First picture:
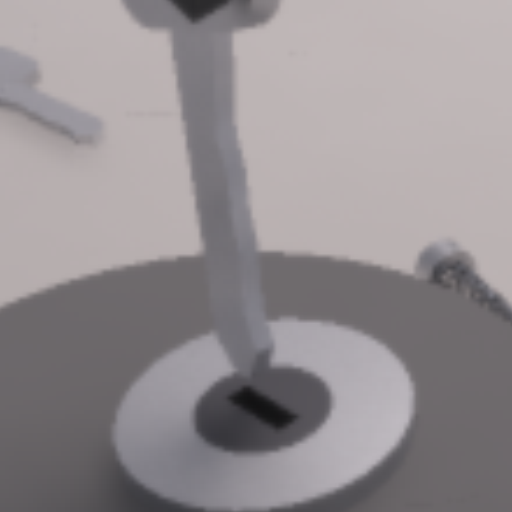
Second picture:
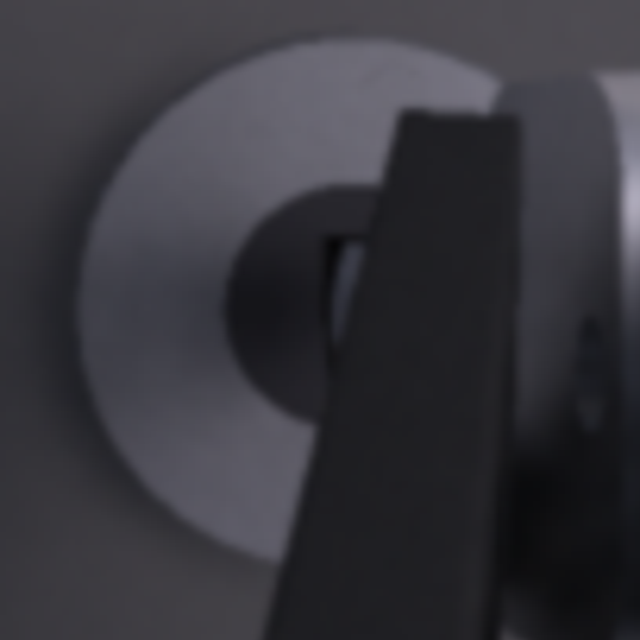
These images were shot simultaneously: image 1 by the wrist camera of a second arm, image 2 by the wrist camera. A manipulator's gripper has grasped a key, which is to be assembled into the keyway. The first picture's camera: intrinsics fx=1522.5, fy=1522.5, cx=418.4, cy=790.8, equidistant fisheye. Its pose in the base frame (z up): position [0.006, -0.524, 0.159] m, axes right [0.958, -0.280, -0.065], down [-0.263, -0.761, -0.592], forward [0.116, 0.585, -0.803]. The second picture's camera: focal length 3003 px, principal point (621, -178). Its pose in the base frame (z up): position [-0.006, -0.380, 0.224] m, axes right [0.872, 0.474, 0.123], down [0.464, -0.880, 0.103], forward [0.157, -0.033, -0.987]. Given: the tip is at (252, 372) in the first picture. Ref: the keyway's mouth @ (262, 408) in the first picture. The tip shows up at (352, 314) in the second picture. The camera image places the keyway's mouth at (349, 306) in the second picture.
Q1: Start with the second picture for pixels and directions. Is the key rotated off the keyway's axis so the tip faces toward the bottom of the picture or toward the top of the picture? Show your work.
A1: Tip at (352, 314)
30 mm back along its center line: (500, 345)
If it were straight, that would be at (378, 510)
The difference has a component of 152.4 px toward the top of the picture
At about 24.12 px/mm, that's 152.4 / 24.12 = 6.3 mm
Its rear end leans asin(6.3 / 30) = 12° that way, so its tip points toward the bottom of the picture
Answer: down

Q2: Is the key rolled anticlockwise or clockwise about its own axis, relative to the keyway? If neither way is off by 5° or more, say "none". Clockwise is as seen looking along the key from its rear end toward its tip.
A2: none

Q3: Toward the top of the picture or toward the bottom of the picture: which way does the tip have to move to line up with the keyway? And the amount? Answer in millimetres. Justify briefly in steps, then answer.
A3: Tip at (352, 314), keyway at (349, 306)
Gap along the axis ≈ 3.8 mm
Pushed straight in, it lands at (350, 294)
Its miss has a component of 12.0 px toward the top of the picture
Scale that way ≈ 19.1 px/mm
Offset = 12.0 / 19.1 = 0.6 mm
Answer: 0.6 mm down
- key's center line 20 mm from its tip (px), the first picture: (220, 161)
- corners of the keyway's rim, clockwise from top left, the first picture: (225, 398), (246, 385), (300, 417), (278, 432)
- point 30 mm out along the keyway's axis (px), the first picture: (212, 122)
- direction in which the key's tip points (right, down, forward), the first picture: [0.09, 0.79, 0.61]
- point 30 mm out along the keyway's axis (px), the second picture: (373, 495)
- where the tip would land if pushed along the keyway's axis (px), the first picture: (258, 405)
